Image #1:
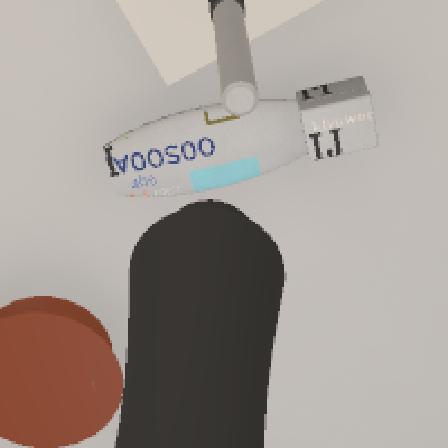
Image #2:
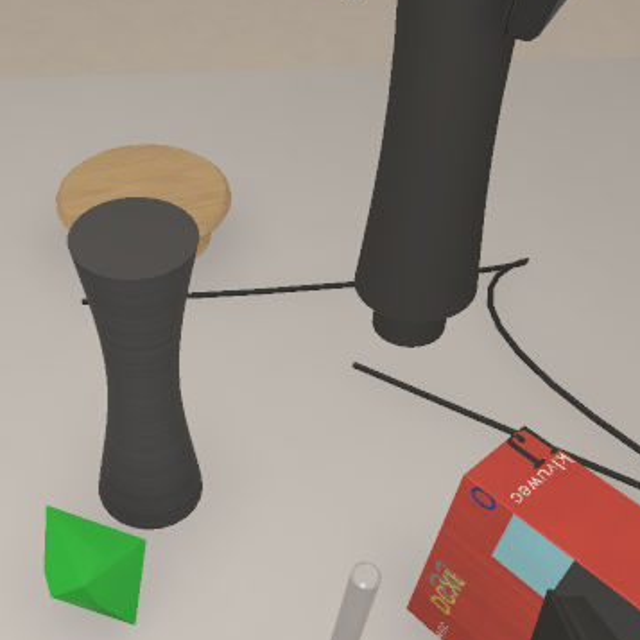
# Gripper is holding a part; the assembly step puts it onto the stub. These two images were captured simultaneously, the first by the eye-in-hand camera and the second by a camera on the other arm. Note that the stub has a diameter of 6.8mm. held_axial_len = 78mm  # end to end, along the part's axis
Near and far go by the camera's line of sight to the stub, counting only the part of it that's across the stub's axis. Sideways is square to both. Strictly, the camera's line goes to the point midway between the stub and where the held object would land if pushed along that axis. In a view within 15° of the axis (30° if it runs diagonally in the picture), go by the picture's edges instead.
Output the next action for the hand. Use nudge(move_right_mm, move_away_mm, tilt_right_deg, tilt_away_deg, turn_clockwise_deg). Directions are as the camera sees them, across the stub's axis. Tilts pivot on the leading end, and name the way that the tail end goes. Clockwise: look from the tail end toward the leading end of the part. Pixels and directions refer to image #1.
nudge(6.7, 7.5, 4, -1, 0)
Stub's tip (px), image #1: x=240, y=100
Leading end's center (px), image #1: x=210, y=239
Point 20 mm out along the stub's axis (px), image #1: x=246, y=143
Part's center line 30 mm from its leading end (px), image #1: x=196, y=379
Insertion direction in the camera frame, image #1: [0.05, -0.51, 0.86]
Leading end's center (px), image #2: x=408, y=324
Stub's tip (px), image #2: x=366, y=573
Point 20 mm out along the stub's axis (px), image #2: x=382, y=524
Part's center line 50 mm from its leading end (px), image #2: x=457, y=18
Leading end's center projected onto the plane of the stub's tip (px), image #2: x=349, y=536
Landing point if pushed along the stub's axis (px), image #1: x=199, y=66
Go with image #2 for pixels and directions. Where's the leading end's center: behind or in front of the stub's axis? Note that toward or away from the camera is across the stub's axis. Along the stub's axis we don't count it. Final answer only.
Behind
